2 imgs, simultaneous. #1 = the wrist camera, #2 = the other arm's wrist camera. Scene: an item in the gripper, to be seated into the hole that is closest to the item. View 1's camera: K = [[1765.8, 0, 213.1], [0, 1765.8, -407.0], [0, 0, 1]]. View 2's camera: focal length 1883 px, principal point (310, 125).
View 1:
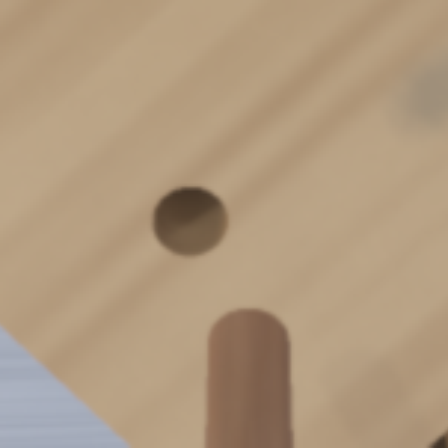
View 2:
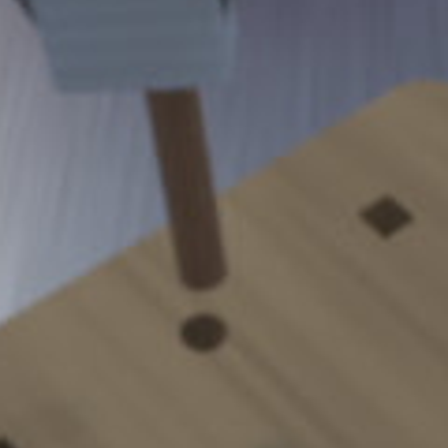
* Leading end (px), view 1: (249, 342)
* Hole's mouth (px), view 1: (190, 221)
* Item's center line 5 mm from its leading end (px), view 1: (249, 415)
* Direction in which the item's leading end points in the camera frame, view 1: [0.02, -0.30, 0.95]
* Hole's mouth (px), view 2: (203, 332)
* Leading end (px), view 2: (203, 273)
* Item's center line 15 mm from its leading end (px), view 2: (181, 147)
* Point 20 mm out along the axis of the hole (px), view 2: (203, 186)
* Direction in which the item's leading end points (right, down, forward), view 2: [0.08, 0.72, 0.68]
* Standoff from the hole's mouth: 12.1 mm
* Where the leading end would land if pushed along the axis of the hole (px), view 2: (203, 357)
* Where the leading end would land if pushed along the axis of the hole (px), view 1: (239, 216)
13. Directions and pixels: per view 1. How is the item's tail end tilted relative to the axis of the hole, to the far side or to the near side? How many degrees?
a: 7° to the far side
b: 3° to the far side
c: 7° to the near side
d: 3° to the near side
a
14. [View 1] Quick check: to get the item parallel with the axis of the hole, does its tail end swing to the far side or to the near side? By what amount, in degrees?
7° to the near side
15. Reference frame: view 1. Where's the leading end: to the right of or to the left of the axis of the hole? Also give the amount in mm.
2.8 mm right
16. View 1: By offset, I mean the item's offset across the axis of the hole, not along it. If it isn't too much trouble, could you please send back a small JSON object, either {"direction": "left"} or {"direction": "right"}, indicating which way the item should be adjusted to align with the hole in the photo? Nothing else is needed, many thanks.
{"direction": "left"}
